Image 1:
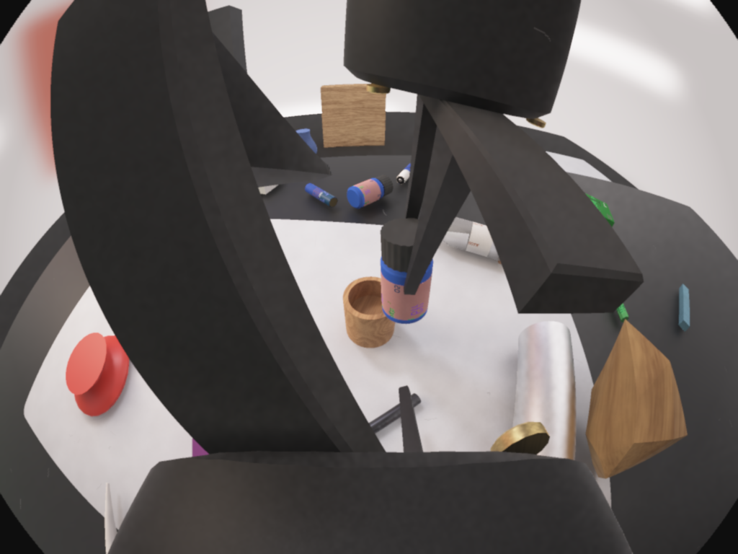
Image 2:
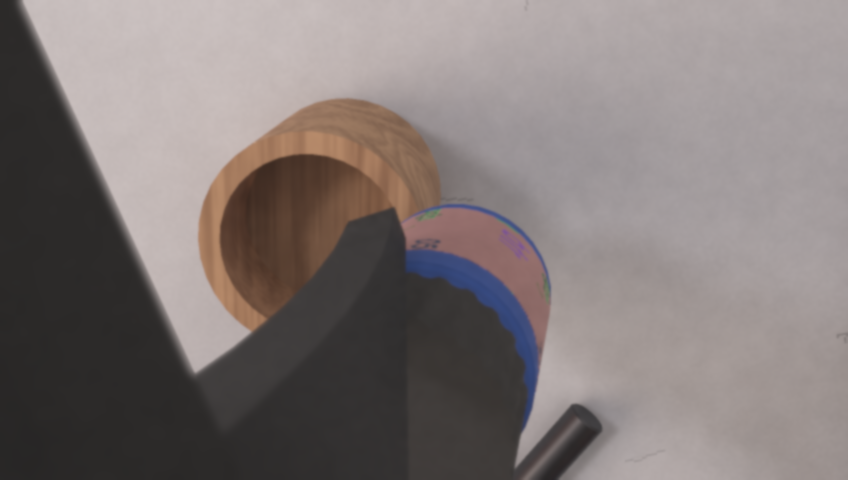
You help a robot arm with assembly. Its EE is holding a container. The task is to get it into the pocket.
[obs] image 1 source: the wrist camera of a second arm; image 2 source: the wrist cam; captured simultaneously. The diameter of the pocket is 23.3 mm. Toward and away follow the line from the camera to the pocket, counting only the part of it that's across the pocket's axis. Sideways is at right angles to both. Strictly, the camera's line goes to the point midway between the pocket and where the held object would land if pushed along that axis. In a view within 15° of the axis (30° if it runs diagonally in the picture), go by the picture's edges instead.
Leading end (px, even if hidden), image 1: (404,309)
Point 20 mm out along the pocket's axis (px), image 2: (273,299)
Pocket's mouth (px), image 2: (310,245)
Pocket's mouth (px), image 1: (370,296)
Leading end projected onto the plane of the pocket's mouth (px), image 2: (462,281)
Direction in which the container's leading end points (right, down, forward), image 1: [0.06, 0.77, 0.63]
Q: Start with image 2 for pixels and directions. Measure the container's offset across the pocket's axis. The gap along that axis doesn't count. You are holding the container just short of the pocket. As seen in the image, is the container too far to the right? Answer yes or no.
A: Yes
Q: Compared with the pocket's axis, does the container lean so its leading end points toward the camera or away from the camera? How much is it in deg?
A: Away, 1°
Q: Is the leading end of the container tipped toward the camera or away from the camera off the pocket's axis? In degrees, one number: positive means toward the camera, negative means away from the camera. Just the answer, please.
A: -1
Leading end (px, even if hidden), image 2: (461,289)
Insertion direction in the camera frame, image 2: [0.08, -0.28, 0.96]
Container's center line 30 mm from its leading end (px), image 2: (415,377)
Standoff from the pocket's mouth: 3 mm
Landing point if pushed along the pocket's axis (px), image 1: (404,312)
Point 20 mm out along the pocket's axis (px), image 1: (371,268)
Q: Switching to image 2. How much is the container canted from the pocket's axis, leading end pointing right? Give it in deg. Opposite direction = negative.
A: 6
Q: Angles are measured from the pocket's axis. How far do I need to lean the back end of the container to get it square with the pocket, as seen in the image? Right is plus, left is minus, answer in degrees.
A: 6°
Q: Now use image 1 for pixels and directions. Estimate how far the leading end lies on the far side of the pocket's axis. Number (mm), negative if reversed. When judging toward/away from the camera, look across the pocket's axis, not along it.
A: -9
